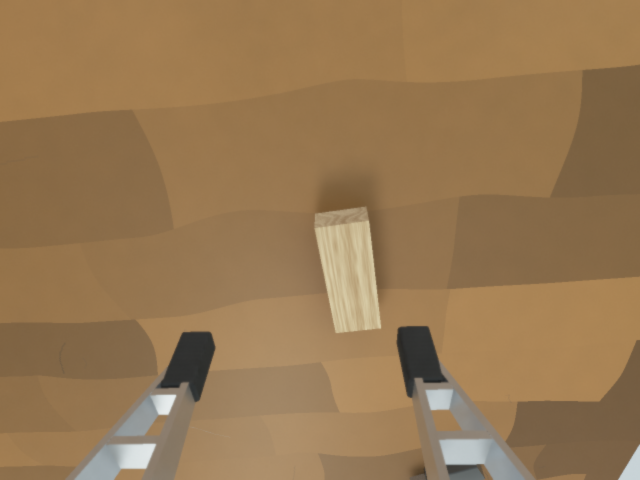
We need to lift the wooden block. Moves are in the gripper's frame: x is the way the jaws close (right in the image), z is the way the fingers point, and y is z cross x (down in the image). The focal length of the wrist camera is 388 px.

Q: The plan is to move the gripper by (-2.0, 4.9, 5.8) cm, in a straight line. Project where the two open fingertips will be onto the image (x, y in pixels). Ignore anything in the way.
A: (221, 320) and (333, 317)

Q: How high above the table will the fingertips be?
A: -0.1 cm

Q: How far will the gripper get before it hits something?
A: About 6.2 cm

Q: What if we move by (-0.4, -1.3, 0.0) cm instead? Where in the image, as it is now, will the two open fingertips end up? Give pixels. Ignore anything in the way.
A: (192, 308) and (386, 302)

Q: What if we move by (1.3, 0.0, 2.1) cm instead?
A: (266, 292) and (426, 288)

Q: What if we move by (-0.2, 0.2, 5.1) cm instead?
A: (239, 251) and (373, 247)

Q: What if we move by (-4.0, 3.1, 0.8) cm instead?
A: (131, 384) and (280, 381)
